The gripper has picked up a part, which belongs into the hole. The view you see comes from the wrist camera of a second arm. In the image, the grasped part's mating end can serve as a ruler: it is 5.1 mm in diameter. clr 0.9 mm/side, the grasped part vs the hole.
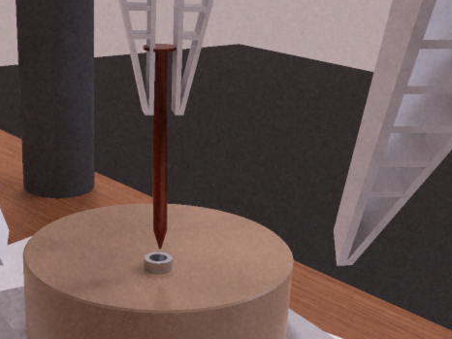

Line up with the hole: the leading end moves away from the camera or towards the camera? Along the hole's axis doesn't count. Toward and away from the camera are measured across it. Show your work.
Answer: Leading end at (160, 248), hole at (158, 257)
Gap along the axis ≈ 6.0 mm
Pushed straight in, it lands at (159, 264)
Its miss has a component of 6.4 px towards the camera
Scale that way ≈ 1.11 px/mm
Offset = 6.4 / 1.11 = 5.8 mm
Answer: away

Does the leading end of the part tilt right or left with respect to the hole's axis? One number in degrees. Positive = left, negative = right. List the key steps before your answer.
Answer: Leading end at (160, 248)
50 mm back along its center line: (160, 113)
If it were straight, that would be at (163, 113)
The difference has a component of 3.5 px left
At about 2.95 px/mm, that's 3.5 / 2.95 = 1.2 mm
Its rear end leans asin(1.2 / 50) = 1° that way, so its leading end points right
Answer: -1
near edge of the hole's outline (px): (158, 261)
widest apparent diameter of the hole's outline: 18 px
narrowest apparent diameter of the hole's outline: 7 px
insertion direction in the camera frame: [-0.05, 0.92, 0.38]
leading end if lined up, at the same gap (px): (158, 242)
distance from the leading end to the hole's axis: 5.8 mm
